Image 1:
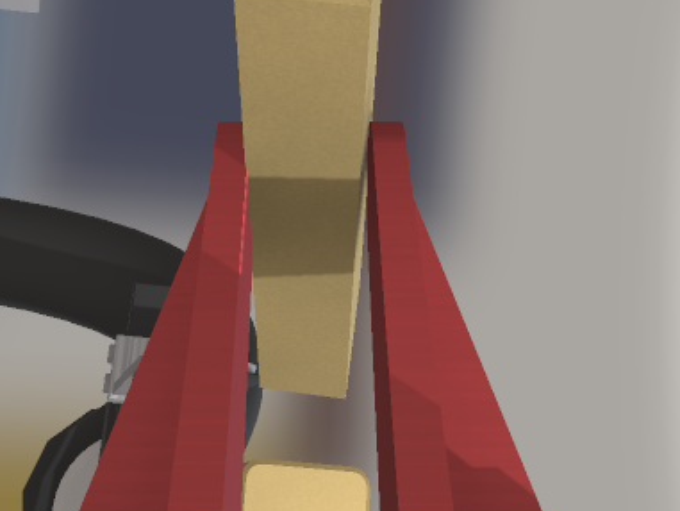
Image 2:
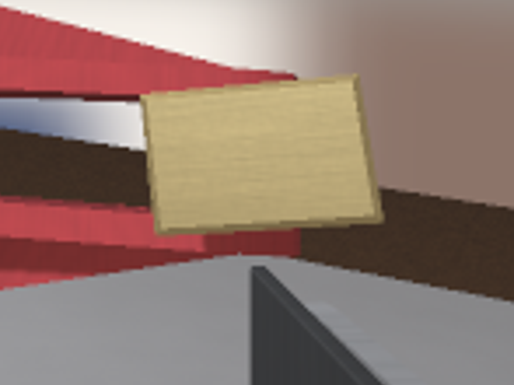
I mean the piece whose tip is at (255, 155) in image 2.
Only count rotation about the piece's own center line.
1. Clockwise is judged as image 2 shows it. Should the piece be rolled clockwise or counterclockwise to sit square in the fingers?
clockwise
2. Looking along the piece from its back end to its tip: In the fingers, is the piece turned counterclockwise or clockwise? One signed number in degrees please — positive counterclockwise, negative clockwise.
-8
